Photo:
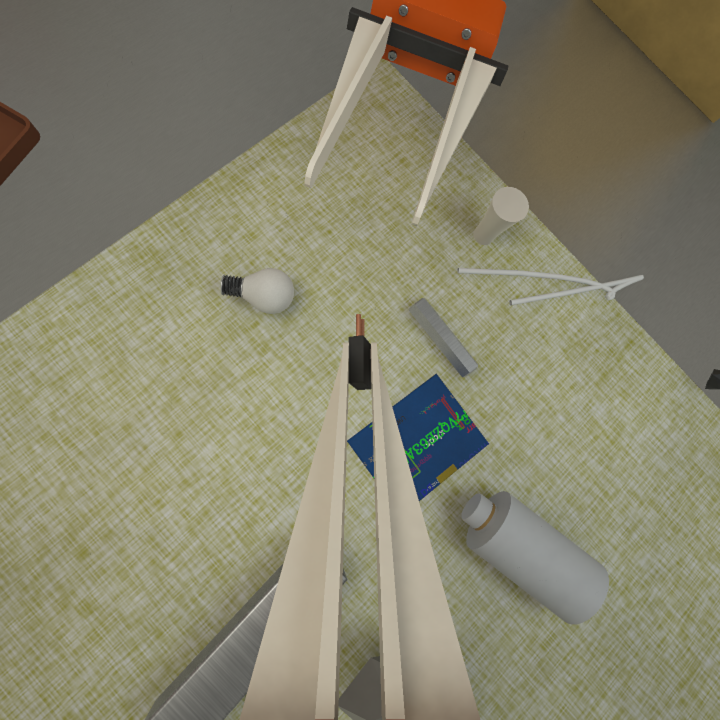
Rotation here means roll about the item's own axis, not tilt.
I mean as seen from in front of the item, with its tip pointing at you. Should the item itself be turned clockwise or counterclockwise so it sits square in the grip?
counterclockwise
